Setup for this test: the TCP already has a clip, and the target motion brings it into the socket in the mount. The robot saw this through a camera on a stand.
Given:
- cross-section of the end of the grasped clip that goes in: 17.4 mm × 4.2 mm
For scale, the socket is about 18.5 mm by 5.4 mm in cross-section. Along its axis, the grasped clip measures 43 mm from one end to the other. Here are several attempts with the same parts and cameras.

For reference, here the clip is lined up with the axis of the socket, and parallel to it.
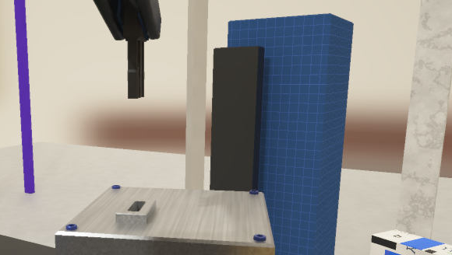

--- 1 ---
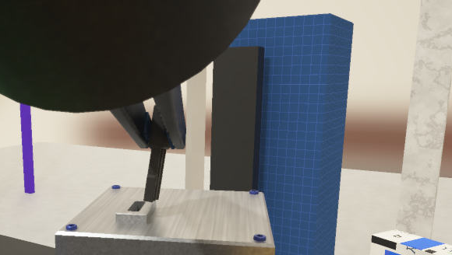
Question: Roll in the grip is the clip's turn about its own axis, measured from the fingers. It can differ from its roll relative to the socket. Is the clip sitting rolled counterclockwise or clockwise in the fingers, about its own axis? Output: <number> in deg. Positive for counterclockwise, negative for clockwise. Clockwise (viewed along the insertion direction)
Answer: -1.4
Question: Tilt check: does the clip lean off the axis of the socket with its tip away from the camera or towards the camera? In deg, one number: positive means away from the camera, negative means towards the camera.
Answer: -7.5
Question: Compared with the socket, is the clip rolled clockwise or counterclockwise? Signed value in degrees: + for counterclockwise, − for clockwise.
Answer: -2.0
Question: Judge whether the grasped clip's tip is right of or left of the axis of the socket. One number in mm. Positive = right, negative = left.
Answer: +6.5
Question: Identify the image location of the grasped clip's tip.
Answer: (151, 200)

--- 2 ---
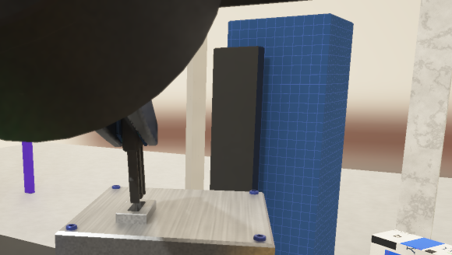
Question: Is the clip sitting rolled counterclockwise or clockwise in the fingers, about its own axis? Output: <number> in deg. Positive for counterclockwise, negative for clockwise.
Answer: -2.8
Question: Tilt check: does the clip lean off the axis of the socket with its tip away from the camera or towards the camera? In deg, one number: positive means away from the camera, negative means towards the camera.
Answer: +2.9
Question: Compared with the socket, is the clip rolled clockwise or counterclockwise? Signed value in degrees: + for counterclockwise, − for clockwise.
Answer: -0.3
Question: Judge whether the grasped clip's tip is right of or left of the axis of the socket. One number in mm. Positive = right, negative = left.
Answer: +0.6
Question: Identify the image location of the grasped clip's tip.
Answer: (138, 198)

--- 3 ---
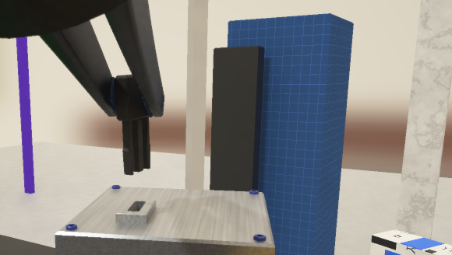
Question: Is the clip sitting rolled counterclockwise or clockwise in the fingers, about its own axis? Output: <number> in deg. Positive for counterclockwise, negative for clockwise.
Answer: -22.2
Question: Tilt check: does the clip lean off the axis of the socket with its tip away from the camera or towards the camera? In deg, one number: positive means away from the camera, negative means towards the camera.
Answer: +2.2
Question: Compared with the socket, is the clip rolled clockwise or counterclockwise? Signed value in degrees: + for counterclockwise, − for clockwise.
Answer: -22.3
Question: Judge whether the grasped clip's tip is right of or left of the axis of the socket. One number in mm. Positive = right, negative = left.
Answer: +0.4
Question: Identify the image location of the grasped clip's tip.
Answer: (137, 171)

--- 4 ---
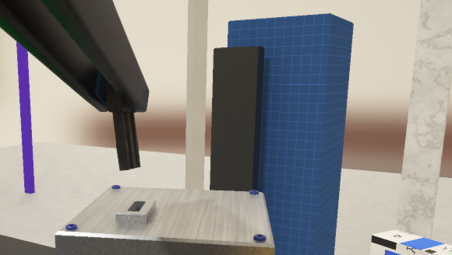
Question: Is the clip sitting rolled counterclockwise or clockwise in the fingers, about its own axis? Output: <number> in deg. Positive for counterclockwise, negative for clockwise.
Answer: -0.4
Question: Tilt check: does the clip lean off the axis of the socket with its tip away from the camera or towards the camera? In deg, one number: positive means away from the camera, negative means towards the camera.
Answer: -8.1
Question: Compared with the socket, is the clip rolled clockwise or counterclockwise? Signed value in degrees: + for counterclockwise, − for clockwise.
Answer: -6.6
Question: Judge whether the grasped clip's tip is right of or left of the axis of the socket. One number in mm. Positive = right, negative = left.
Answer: -2.7
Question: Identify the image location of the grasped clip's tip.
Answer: (130, 169)

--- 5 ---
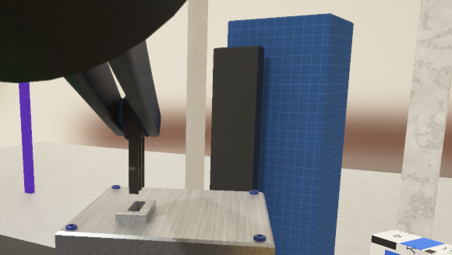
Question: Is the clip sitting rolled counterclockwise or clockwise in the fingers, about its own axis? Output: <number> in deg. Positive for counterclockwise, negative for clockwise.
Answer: 0.0
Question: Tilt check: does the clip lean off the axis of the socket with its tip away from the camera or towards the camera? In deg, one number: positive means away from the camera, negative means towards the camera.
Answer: 0.0
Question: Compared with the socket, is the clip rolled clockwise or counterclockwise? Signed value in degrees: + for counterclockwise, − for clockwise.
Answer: 0.0
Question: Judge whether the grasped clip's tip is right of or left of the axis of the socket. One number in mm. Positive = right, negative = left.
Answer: 0.0
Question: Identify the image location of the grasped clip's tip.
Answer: (136, 190)
